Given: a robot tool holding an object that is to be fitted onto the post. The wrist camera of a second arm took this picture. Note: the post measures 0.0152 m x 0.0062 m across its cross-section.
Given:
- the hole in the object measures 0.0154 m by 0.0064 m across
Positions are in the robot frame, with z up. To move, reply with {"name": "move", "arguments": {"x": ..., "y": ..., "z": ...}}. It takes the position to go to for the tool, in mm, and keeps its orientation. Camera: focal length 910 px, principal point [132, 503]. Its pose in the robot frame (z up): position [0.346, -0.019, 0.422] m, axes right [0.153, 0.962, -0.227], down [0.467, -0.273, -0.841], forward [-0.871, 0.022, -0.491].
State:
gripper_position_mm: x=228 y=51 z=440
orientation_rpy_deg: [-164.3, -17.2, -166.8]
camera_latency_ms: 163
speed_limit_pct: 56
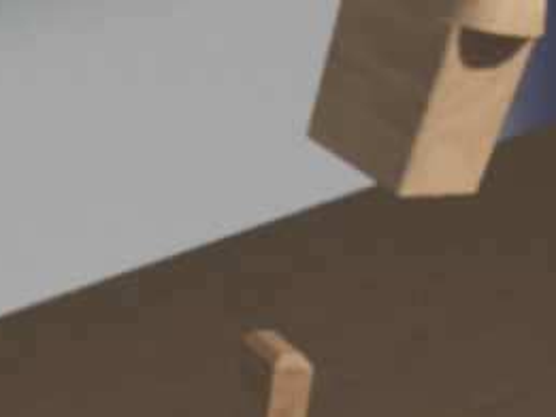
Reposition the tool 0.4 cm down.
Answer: {"name": "move", "arguments": {"x": 228, "y": 51, "z": 436}}
